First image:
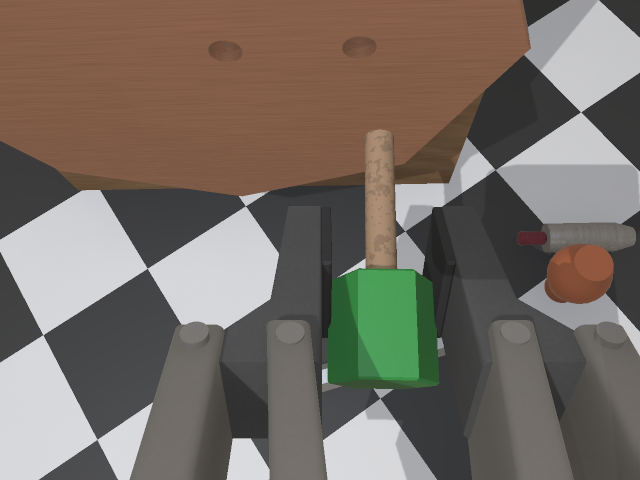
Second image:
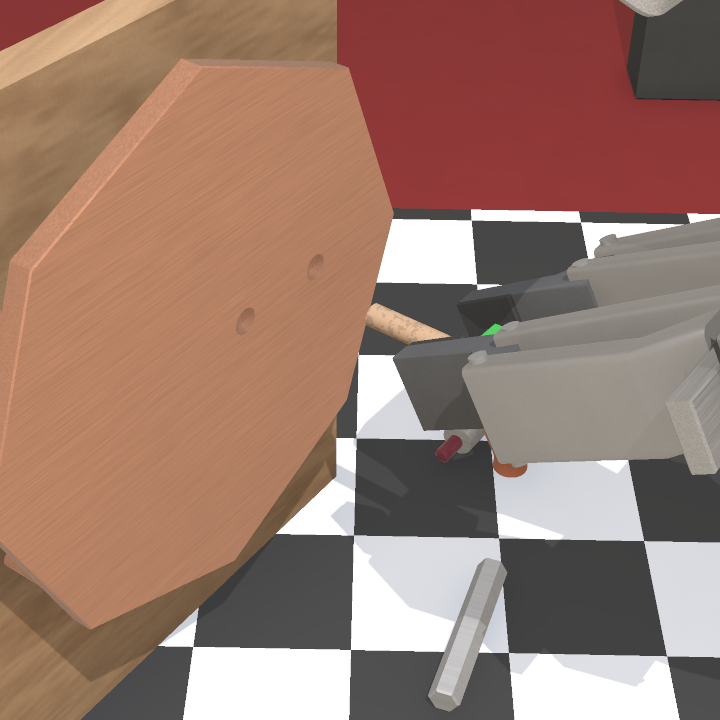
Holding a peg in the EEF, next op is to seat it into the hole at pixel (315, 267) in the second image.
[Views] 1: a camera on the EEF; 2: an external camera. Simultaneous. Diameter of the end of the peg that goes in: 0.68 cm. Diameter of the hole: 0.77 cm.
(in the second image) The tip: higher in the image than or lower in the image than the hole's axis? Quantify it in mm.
5.7 mm lower
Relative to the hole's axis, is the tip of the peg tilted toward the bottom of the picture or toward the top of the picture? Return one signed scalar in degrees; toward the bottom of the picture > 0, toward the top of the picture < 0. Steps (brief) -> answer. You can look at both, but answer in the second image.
Tip at (372, 314)
10 mm back along its center line: (402, 328)
If it were straight, that would be at (402, 327)
The difference has a component of 0.5 px toward the bottom of the picture
At about 3.7 px/mm, that's 0.5 / 3.7 = 0.1 mm
Its rear end leans asin(0.1 / 10) = 1° that way, so its tip points toward the top of the picture
Answer: -1
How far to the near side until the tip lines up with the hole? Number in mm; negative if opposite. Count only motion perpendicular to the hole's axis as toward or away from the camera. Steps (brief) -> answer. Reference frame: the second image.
The second image: tip at (372, 314), hole at (315, 267)
The first image: tip at (379, 137), hole at (359, 47)
Let g be the gap along the axis, d the offset away from the second image's camera, and s the offset downward in the second image
s ≈ 5.7 mm
In the second image it looks 19.4 mm out along the axis: 0.87 g + 0.49 d = 19.4
In the first image it looks 4.0 mm across the axis (right is positive): 0.72 d - 0.69 s = 4.0
Solving: g = 16.1 mm, d = 11.0 mm
Answer: 11.0
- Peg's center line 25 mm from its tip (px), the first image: (380, 238)
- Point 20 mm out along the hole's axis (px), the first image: (361, 126)
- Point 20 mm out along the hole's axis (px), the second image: (375, 293)
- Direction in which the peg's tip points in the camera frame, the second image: [-0.81, -0.38, 0.46]
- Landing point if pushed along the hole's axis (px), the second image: (325, 294)
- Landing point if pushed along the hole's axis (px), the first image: (376, 78)
